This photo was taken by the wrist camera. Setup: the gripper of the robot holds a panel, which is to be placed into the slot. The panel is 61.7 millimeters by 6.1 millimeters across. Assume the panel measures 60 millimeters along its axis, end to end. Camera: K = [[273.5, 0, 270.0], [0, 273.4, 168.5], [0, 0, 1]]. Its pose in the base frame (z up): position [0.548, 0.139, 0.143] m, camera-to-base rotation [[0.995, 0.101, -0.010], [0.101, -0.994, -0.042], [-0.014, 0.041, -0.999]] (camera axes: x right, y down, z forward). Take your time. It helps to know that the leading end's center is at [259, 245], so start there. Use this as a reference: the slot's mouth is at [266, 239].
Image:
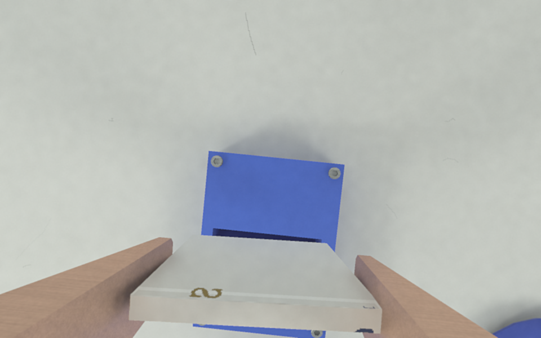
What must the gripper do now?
Tilt the panel's back end 2 degrees left and 3 degrees to the far side, pivoting on its leading end. Move the panel 3 mm right and 7 mm to the far side. Then slide it straight in.

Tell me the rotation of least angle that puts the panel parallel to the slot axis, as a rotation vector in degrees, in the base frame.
[3, -2, 0]

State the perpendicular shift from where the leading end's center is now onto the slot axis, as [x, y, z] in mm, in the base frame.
[3.0, -6.6, 0.0]

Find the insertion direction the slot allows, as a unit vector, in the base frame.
[0.00, 0.00, -1.00]

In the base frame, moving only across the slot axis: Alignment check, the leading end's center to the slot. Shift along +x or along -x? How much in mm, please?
3 mm +x
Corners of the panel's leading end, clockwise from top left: [192, 234], [326, 243], [325, 256], [191, 247]
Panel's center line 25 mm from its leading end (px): [259, 264]
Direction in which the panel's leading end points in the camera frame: [-0.03, 0.00, 1.00]
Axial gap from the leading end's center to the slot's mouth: 31 mm
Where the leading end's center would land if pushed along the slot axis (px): [262, 228]
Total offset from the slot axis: 7 mm
